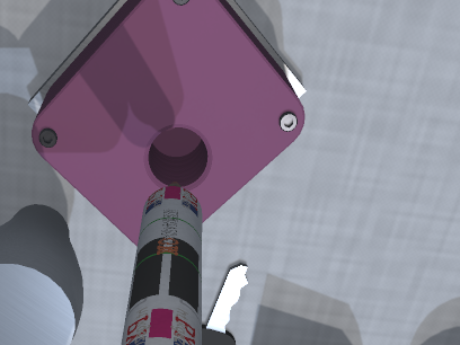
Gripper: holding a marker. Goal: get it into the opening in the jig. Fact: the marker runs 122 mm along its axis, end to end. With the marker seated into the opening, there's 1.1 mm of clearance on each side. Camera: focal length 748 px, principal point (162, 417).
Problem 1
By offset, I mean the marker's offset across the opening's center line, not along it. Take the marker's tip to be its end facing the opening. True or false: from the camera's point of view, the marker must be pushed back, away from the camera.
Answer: False
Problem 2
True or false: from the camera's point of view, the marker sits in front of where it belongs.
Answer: False
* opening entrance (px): (178, 159)
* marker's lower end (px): (175, 183)
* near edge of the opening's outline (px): (176, 128)
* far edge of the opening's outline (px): (179, 188)
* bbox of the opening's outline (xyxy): [148, 128, 207, 188]
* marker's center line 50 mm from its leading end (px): (167, 271)
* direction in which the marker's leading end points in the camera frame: [0.04, -0.61, 0.79]
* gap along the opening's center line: 1.5 cm
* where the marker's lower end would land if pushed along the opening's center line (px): (174, 164)
